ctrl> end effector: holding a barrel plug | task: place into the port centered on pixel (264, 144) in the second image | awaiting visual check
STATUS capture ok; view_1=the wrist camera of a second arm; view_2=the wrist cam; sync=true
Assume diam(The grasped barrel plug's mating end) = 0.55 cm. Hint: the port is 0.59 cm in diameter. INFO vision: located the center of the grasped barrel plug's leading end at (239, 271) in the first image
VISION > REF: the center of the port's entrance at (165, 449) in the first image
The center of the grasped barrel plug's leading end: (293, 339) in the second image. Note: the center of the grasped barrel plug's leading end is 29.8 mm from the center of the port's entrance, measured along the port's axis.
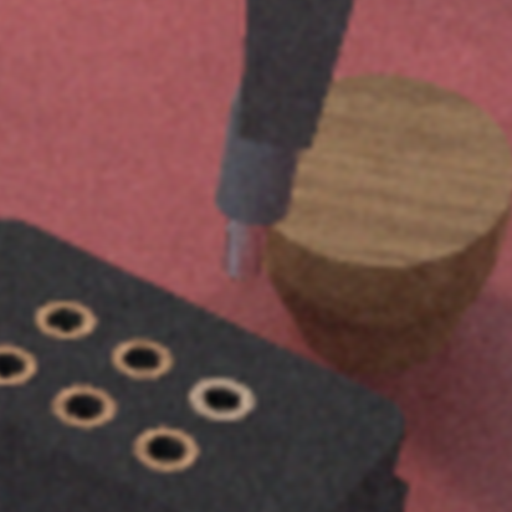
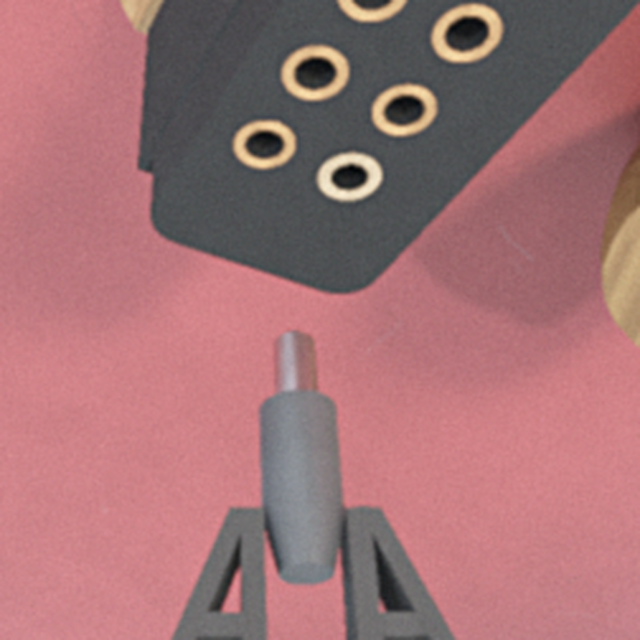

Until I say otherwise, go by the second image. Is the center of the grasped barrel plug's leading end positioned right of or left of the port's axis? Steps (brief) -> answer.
Tip at (293, 339), port at (264, 144)
Gap along the axis ≈ 29.8 mm
Pushed straight in, it lands at (286, 177)
Its miss has a component of 20.6 px right
Scale that way ≈ 6.92 px/mm
Offset = 20.6 / 6.92 = 3.0 mm
Answer: Right
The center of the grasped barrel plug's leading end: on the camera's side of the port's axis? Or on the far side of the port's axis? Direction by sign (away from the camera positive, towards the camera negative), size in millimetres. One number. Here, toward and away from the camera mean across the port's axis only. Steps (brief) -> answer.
The second image: tip at (293, 339), port at (264, 144)
The first image: tip at (239, 271), port at (165, 449)
Let g be the gap along the axis, d the offset away from the second image's camera, and s the offset to the right in the second image
s ≈ 3.0 mm
In the second image it looks 25.1 mm out along the axis: 0.68 g + 0.74 d - 0.01 s = 25.1
In the first image it looks 6.6 mm across the axis (right is positive): 1.0 d = 6.6
Solving: g = 29.8 mm, d = 6.6 mm
Answer: +6.6
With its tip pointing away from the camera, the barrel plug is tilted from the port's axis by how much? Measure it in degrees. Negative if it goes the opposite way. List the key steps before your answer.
If it were straight, the barrel plug would be seen about 53° from end-on
It's seen about 54° from end-on
Its tail end leans 54 - 53 = 1° away from the camera, so its tip points towards the camera
Answer: -1
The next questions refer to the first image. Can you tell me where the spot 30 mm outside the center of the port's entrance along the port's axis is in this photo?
(188, 277)
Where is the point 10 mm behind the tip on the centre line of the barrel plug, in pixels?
(250, 210)
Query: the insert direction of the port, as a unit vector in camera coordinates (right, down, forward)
[-0.17, 0.82, 0.54]
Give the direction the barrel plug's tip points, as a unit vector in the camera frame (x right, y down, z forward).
[-0.19, 0.82, 0.53]
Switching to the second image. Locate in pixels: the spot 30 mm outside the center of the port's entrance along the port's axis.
(269, 309)
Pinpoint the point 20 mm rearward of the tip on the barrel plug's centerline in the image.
(301, 474)
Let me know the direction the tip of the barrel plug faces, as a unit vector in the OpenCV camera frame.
[-0.01, -0.82, 0.58]
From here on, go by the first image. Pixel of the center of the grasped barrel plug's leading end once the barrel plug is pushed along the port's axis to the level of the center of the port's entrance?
(214, 440)
